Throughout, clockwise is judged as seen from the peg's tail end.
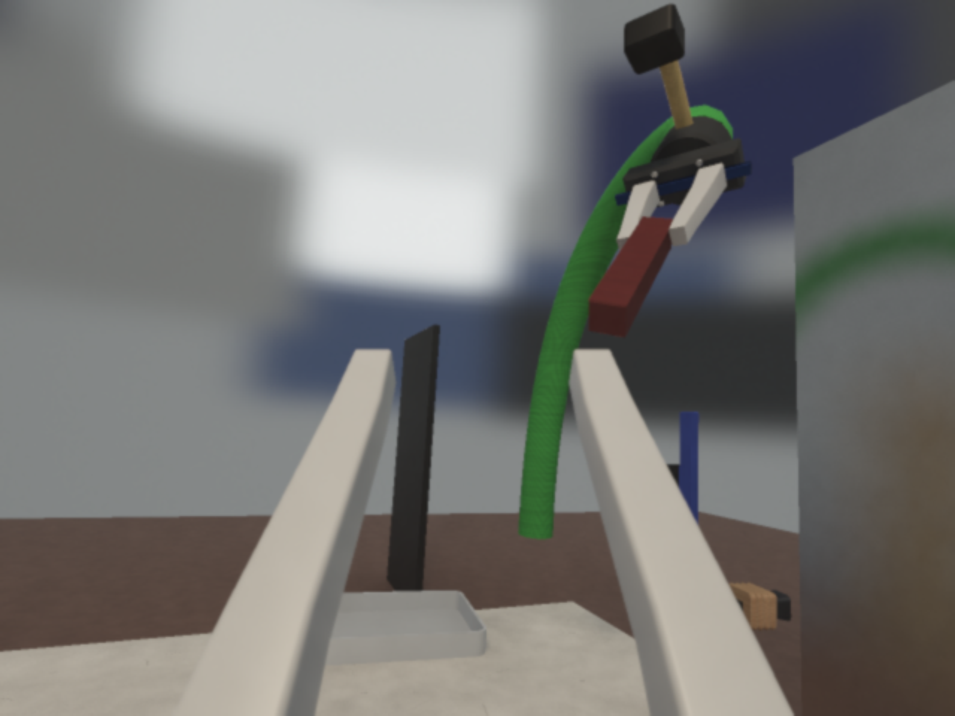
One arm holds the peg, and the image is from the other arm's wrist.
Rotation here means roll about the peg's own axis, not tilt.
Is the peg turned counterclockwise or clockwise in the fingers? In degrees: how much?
Counterclockwise, 17°

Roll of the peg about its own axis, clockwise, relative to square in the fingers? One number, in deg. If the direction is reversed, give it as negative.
-17
